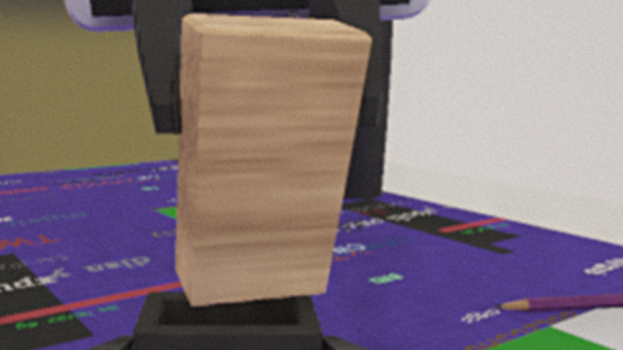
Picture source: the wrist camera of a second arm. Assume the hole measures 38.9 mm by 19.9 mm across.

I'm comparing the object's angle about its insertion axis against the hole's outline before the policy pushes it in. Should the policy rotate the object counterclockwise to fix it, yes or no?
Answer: No.
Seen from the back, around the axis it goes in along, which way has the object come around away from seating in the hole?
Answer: Counterclockwise
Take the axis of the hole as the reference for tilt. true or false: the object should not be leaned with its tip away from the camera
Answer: true
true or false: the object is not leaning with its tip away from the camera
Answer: false
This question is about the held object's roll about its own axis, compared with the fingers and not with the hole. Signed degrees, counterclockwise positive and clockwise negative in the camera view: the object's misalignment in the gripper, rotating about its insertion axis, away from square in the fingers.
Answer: 16°
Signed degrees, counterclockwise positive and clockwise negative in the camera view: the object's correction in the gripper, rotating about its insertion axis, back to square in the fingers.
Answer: -16°
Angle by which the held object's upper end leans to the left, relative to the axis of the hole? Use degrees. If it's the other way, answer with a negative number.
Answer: -4
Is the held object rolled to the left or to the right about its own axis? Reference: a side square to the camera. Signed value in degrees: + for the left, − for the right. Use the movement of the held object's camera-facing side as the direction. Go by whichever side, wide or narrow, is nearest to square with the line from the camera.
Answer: -21
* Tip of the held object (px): (249, 284)
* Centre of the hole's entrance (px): (228, 310)
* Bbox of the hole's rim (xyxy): [156, 297, 299, 324]
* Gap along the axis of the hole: 7.7 mm
